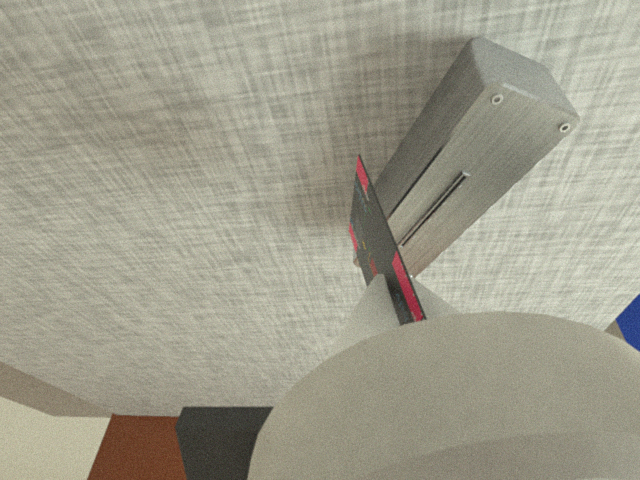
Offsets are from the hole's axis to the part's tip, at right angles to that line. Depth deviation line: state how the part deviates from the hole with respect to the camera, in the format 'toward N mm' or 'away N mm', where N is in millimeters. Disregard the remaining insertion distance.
toward 21.3 mm
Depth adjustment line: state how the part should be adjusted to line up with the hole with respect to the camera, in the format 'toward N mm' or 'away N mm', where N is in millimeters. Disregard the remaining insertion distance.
away 21.3 mm
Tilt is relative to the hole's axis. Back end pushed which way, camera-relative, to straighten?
Toward the camera.
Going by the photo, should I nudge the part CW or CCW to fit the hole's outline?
Nudge it 20° CW.
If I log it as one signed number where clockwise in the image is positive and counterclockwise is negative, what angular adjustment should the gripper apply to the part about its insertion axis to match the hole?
20°
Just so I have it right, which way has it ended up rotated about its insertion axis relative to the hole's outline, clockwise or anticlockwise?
Anticlockwise
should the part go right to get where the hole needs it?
yes
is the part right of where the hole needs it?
no
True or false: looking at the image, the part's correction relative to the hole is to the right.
True
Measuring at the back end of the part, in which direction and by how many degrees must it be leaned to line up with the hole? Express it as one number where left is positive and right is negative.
+15°
